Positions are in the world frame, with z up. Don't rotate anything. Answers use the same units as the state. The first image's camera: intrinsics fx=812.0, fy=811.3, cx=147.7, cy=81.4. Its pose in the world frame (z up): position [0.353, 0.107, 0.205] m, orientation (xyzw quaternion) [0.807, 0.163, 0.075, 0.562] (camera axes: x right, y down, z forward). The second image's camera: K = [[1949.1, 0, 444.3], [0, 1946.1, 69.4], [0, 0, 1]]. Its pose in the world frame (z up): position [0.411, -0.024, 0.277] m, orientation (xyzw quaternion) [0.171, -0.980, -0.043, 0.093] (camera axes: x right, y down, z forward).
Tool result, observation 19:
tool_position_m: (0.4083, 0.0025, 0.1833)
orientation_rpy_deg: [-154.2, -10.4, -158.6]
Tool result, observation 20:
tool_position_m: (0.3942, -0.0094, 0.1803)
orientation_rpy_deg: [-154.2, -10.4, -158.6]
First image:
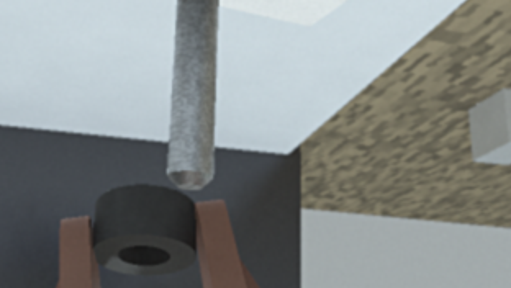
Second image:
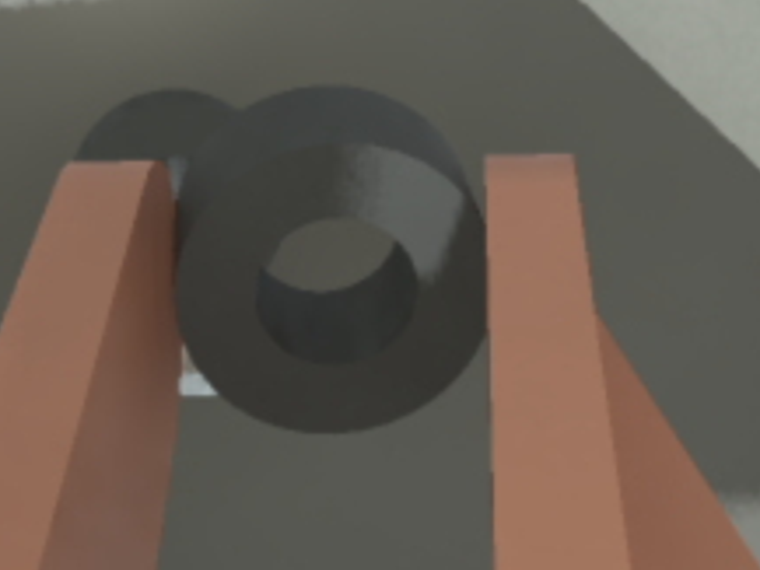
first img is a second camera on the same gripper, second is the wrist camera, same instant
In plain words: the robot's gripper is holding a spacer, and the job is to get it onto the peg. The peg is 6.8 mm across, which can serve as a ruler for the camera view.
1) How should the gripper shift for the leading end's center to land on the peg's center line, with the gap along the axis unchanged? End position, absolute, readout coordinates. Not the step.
(0.3979, -0.0011, 0.1803)
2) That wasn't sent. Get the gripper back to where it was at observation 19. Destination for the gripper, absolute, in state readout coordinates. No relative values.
(0.4083, 0.0025, 0.1833)
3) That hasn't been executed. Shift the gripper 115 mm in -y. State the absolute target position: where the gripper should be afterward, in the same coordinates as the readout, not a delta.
(0.3942, -0.1244, 0.1803)
